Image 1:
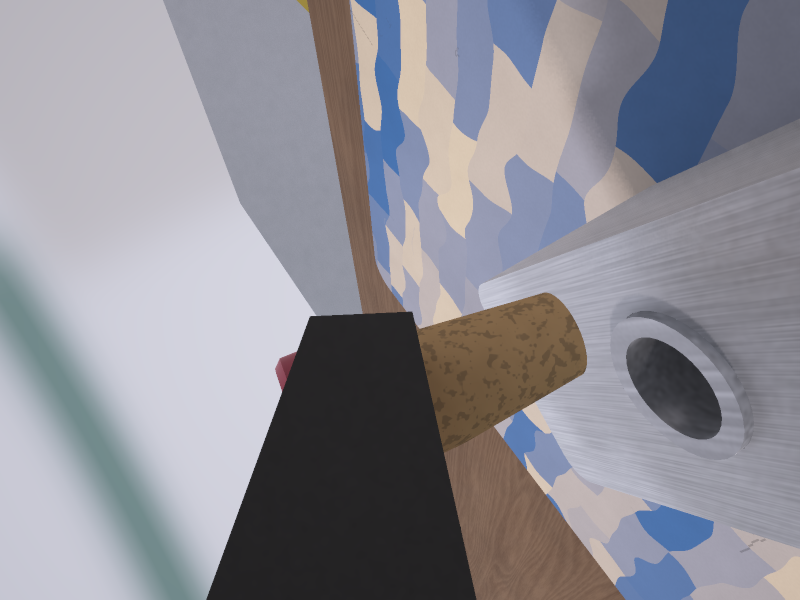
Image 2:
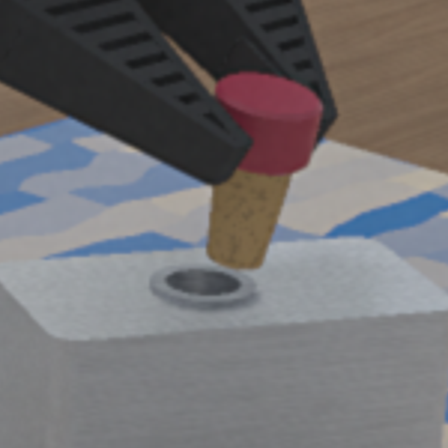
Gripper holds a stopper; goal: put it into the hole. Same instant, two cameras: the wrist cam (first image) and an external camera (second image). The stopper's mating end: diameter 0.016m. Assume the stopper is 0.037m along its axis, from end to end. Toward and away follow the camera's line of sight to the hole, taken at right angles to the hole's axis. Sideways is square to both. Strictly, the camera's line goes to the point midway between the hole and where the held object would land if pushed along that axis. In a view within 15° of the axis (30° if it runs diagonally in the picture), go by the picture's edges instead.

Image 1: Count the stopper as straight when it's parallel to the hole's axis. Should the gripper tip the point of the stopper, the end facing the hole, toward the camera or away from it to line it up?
Away from it
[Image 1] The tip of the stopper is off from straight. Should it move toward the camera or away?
away
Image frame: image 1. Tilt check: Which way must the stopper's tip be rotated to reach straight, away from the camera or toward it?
The tip must be rotated 2° away from the camera.
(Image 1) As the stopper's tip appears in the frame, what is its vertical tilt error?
Tip tilted down
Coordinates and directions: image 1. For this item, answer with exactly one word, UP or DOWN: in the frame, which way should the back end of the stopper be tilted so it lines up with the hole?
DOWN
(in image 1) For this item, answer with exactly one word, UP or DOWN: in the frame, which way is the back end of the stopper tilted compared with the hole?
UP
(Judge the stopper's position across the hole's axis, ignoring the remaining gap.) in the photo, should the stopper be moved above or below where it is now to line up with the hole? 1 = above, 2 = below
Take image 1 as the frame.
2
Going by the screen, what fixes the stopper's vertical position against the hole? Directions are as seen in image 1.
Bring it lower
